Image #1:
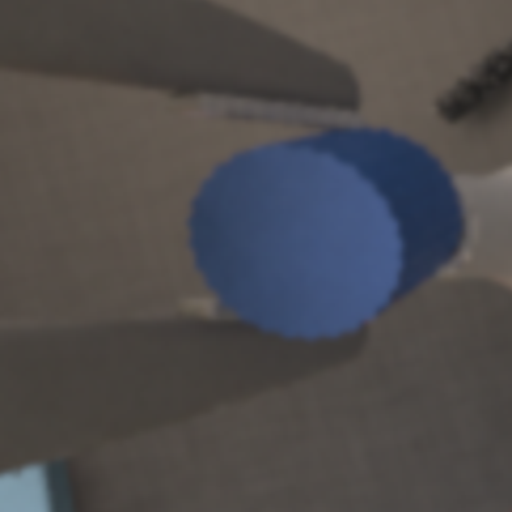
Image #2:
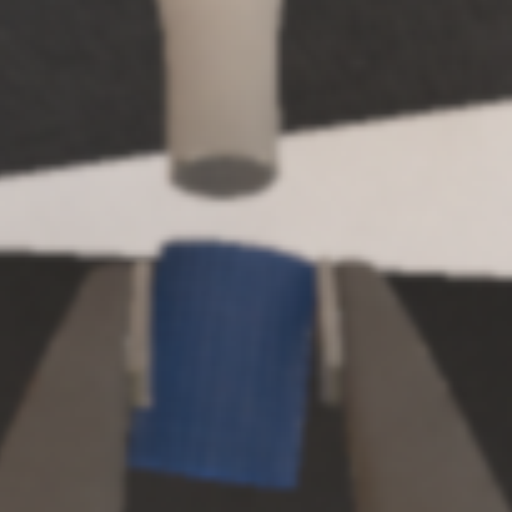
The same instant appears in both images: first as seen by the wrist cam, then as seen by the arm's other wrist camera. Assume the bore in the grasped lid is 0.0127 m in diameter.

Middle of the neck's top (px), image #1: (421, 225)
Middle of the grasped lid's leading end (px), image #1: (376, 209)
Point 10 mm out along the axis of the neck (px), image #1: (371, 223)
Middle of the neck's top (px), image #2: (223, 177)
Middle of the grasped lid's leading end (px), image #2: (239, 256)
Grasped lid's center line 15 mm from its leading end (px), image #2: (219, 404)
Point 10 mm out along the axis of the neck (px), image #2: (225, 264)
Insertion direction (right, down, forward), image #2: [-0.02, -0.84, 0.55]
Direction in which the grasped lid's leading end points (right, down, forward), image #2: [0.14, -0.93, 0.35]
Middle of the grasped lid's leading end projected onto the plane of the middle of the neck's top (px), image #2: (237, 177)
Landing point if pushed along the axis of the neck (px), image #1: (421, 212)
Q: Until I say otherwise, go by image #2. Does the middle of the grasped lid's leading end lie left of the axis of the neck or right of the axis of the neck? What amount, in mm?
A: 1 mm right
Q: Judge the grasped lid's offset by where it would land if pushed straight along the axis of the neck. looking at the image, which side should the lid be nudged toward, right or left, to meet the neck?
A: left
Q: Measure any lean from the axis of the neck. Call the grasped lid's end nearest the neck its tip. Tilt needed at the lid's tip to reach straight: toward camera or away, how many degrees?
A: Away, 12°
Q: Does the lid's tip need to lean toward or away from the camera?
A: It needs to lean away from the camera.
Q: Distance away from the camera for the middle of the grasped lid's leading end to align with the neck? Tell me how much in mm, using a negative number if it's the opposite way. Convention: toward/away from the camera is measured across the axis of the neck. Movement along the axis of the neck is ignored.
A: 0
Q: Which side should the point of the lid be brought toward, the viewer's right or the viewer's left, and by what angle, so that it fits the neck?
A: The viewer's left, 9°
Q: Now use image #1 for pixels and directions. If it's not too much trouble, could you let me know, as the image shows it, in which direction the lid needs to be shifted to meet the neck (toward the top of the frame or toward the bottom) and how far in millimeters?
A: Toward the bottom of the frame, 1 mm
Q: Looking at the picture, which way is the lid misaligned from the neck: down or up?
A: Up
